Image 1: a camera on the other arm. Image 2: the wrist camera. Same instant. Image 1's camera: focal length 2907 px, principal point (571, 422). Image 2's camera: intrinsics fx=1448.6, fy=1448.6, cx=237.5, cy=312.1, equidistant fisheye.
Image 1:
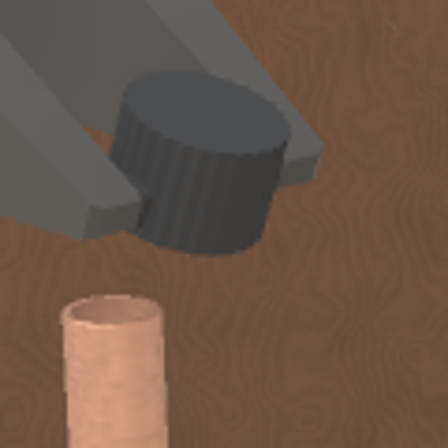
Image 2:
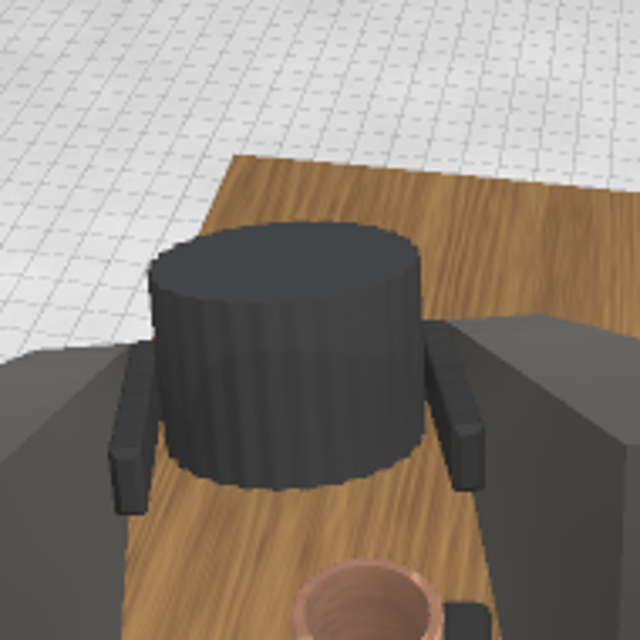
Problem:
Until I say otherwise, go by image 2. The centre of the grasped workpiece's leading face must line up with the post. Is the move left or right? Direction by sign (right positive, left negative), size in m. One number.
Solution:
0.0048
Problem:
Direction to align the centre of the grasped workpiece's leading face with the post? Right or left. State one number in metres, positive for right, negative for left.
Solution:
0.0048
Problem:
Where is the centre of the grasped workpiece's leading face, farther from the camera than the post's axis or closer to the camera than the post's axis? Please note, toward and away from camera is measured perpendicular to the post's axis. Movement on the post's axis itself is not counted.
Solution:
farther
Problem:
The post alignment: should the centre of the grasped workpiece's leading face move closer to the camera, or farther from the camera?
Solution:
closer
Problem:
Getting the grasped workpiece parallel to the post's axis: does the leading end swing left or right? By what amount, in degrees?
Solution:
2° left
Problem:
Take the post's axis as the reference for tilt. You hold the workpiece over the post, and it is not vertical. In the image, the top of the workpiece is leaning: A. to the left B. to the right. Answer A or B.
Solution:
A
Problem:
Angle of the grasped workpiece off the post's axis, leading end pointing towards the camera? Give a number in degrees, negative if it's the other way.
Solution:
19
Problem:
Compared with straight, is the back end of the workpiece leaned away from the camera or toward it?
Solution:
Away from the camera
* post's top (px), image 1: (112, 309)
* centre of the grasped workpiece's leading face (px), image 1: (182, 212)
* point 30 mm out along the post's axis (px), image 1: (98, 39)
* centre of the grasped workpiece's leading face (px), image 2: (295, 432)
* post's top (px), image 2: (367, 612)
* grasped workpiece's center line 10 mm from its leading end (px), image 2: (285, 293)
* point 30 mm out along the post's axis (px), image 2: (370, 270)
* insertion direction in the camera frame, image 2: [0.05, 0.78, 0.62]
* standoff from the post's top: 0.0113 m
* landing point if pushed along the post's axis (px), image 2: (299, 544)
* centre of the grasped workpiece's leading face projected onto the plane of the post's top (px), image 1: (186, 312)
